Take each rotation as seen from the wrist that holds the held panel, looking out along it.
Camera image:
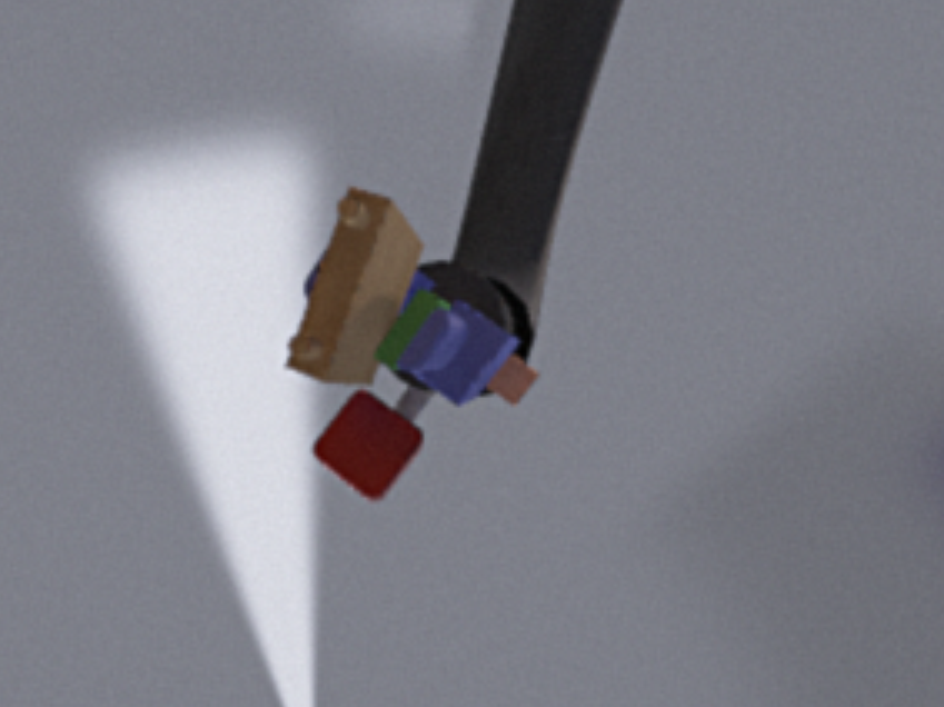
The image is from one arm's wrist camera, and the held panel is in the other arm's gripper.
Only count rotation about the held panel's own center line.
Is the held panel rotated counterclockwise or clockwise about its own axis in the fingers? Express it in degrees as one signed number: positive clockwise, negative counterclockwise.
15.5
